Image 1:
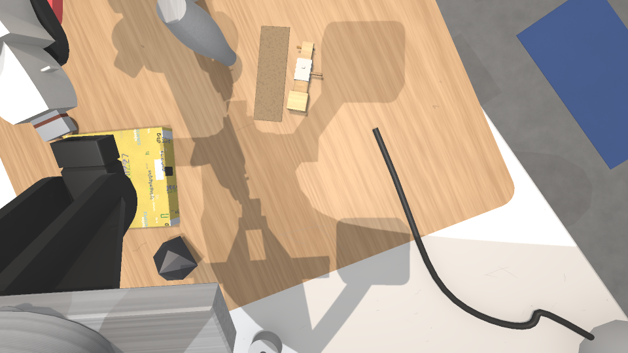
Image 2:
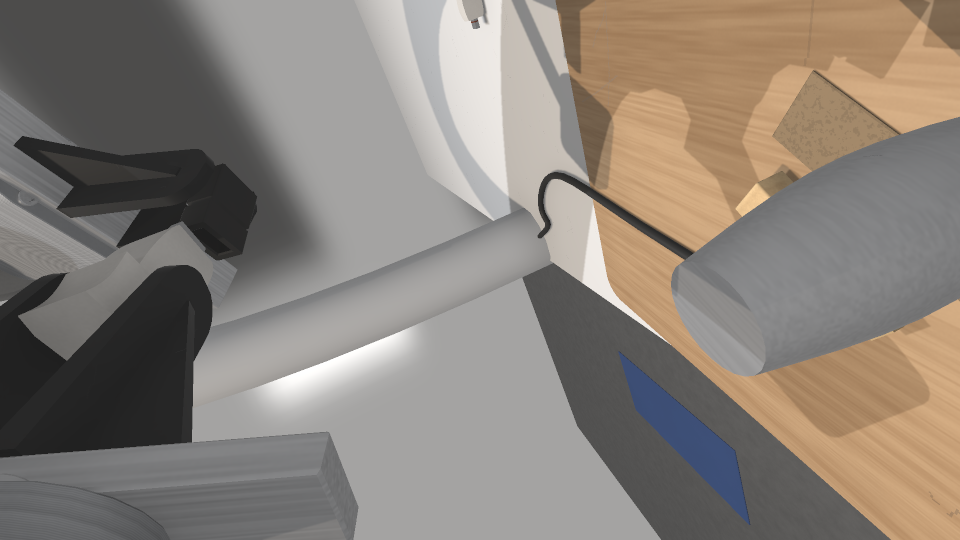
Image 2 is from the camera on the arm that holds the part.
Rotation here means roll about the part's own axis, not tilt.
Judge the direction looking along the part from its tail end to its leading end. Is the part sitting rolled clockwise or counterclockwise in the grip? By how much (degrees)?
counterclockwise, 17°
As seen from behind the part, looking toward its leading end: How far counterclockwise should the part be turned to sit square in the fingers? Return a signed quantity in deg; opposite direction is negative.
-17
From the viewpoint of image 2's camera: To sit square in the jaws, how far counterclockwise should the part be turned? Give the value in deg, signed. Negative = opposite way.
-17
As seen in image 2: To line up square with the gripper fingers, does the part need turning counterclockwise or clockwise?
clockwise
